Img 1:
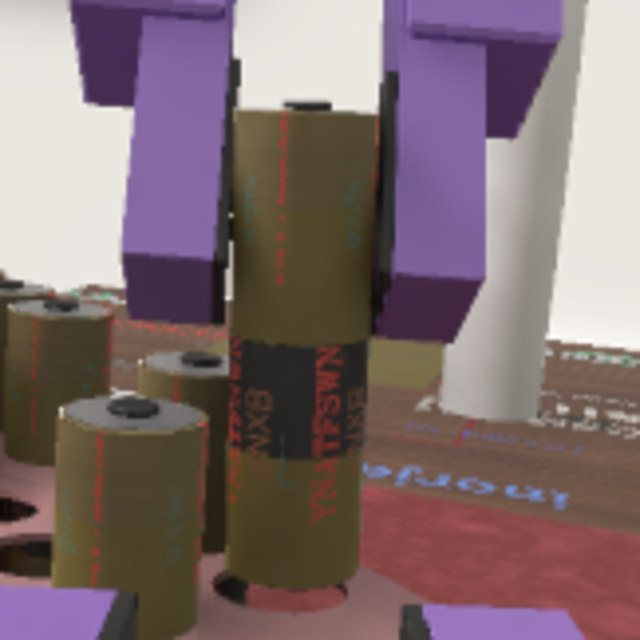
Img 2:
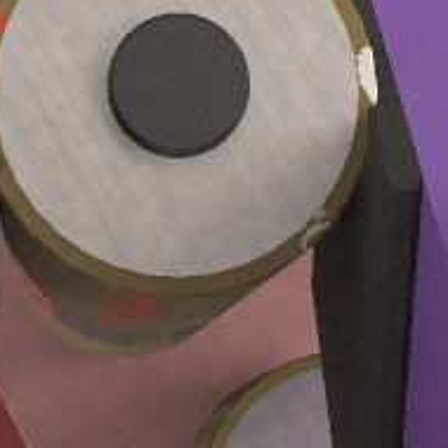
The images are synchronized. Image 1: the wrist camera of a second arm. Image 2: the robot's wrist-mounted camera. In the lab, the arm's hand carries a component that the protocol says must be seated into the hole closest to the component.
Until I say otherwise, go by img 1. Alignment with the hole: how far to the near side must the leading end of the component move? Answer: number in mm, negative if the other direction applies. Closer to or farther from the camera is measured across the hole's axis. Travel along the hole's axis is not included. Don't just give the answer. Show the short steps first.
Leading end at (292, 567), hole at (280, 586)
Gap along the axis ≈ 2.7 mm
Pushed straight in, it lands at (291, 583)
Its miss has a component of 4.5 px to the far side
Scale that way ≈ 2.28 px/mm
Offset = 4.5 / 2.28 = 2.0 mm
Answer: 2.0
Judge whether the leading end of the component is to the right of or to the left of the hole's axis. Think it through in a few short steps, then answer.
Leading end at (292, 567), hole at (280, 586)
Gap along the axis ≈ 2.7 mm
Pushed straight in, it lands at (291, 583)
Its miss has a component of 10.4 px right
Scale that way ≈ 6.34 px/mm
Offset = 10.4 / 6.34 = 1.6 mm
Answer: right
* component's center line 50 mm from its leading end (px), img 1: (302, 249)
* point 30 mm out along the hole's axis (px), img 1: (295, 401)
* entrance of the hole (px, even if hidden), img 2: (147, 214)
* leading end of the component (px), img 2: (127, 232)
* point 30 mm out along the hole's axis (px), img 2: (148, 166)
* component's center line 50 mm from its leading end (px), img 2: (157, 145)
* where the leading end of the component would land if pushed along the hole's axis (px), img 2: (127, 235)
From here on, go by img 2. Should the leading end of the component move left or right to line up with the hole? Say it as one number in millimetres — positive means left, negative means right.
-1.8
